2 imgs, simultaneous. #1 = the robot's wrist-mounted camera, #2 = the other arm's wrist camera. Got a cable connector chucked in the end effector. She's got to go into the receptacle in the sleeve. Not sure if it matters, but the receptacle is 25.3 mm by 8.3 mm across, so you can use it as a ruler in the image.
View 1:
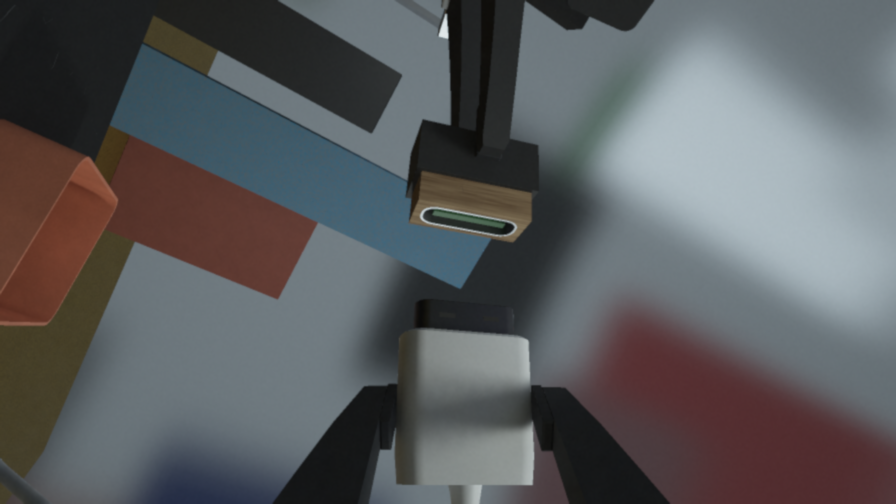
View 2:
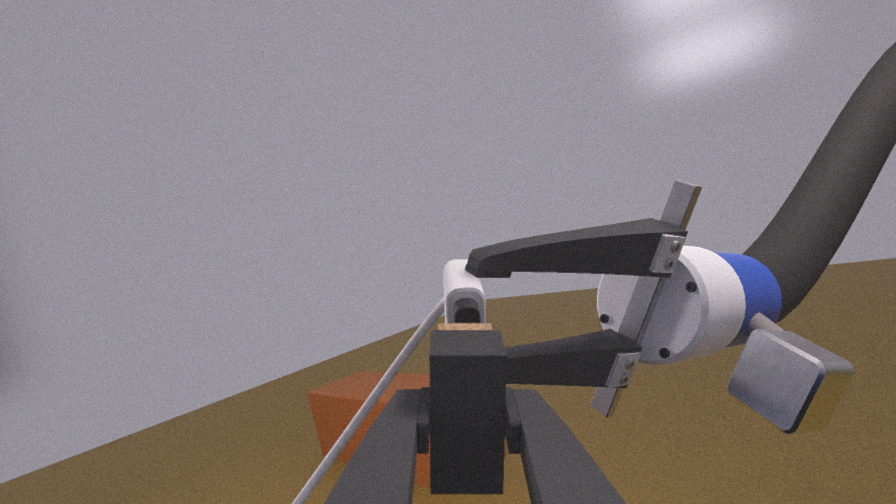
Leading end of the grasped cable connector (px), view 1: (464, 306)
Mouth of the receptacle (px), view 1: (468, 222)
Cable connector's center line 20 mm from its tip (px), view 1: (464, 389)
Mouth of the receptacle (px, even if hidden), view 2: (464, 378)
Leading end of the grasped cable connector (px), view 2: (468, 344)
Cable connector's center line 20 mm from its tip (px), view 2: (464, 318)
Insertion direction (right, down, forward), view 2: [0.00, 0.21, -0.98]
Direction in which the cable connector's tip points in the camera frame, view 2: [0.04, 0.28, -0.96]
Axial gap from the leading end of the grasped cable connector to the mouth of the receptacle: 25 mm
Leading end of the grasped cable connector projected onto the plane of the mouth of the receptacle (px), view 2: (471, 380)
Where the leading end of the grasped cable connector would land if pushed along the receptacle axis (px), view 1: (469, 218)

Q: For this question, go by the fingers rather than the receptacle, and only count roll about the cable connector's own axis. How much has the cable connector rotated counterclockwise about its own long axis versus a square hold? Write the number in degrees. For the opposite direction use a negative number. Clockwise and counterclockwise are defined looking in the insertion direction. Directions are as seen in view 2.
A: -17

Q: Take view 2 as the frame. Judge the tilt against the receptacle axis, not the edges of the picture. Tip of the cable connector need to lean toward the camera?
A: Yes

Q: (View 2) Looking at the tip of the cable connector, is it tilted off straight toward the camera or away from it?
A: Away

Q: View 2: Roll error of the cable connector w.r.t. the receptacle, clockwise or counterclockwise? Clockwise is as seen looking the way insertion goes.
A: Clockwise

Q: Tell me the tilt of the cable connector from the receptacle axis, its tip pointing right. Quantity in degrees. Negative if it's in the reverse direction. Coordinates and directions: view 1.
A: -3

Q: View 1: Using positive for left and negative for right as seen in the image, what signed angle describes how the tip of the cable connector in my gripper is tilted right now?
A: 3°
